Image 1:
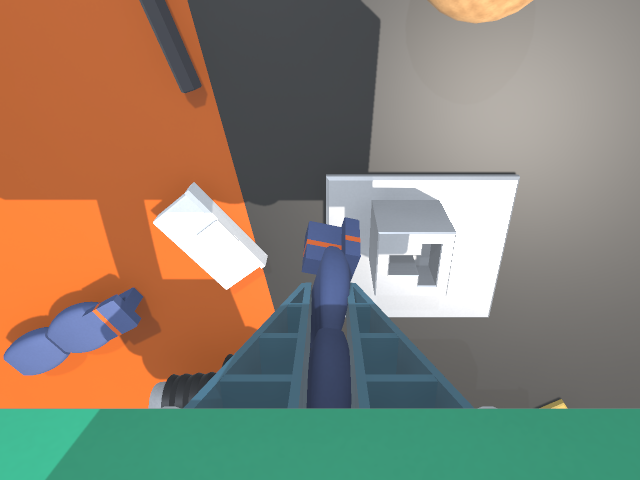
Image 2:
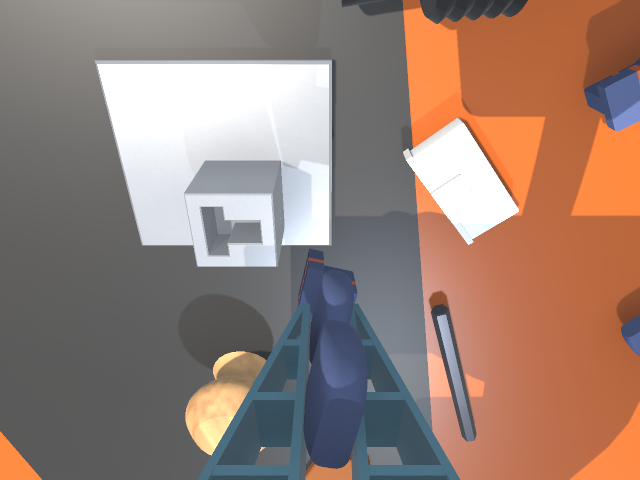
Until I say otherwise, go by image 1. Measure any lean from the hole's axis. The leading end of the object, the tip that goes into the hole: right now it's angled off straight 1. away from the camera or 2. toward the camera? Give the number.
2

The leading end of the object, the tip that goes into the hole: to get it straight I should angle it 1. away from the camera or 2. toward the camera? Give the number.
1

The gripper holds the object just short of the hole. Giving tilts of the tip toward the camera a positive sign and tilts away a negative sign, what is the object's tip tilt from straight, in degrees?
+13°

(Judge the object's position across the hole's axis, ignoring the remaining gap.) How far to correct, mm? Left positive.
-23.1 mm

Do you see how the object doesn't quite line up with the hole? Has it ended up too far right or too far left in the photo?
It's ended up too far left.

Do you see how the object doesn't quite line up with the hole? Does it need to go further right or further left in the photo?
It needs to go further right.

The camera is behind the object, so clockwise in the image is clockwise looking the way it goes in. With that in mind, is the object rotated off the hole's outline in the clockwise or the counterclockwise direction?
It's rotated off in the clockwise direction.

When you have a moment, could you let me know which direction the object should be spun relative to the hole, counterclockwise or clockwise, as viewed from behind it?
Counterclockwise

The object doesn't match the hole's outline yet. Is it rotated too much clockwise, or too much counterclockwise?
It's rotated too much clockwise.

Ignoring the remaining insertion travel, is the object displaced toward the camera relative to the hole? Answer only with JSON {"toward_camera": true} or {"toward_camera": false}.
{"toward_camera": true}

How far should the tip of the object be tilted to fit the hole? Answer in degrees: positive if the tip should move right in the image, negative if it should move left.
-4°
